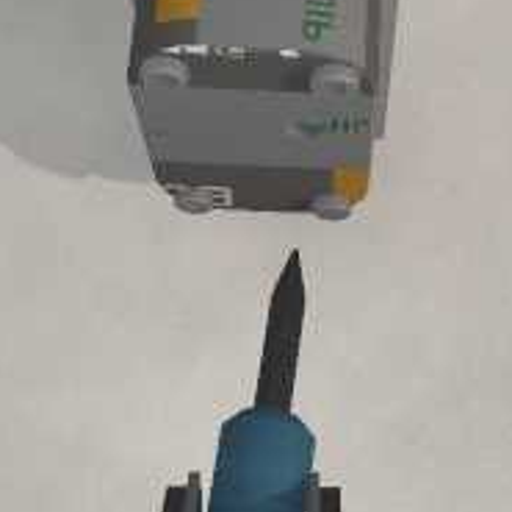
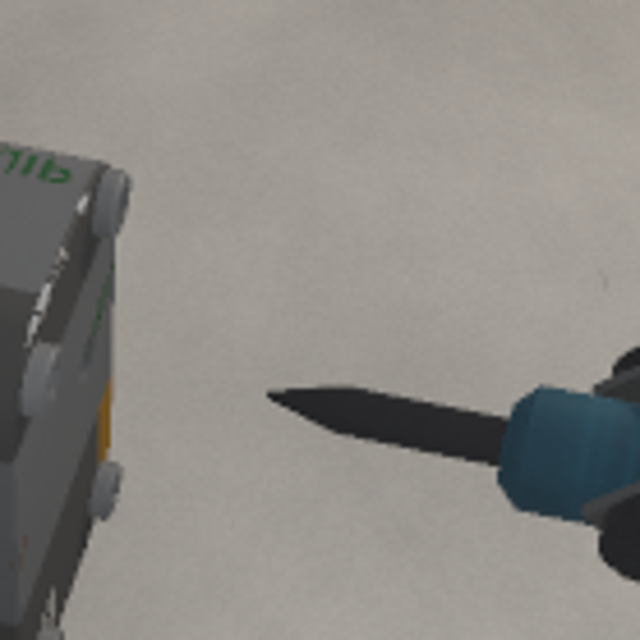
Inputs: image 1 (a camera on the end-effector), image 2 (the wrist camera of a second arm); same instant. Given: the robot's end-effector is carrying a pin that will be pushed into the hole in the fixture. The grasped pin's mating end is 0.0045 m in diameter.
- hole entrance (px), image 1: (302, 130)
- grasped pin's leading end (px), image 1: (295, 249)
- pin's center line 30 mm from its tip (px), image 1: (261, 481)
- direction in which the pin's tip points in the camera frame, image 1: [0.14, -0.84, 0.53]
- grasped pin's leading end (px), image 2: (267, 394)
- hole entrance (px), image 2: (87, 356)
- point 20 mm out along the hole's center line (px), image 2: (299, 401)
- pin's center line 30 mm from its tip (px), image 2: (590, 460)
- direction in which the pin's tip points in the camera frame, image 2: [-0.94, -0.17, 0.30]
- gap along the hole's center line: 17 mm
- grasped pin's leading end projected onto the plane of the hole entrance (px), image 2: (87, 356)
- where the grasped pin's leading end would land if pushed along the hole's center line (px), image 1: (302, 130)
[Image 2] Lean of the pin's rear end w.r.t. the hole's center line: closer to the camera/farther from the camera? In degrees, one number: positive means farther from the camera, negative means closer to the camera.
-7
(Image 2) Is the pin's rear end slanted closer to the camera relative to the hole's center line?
yes
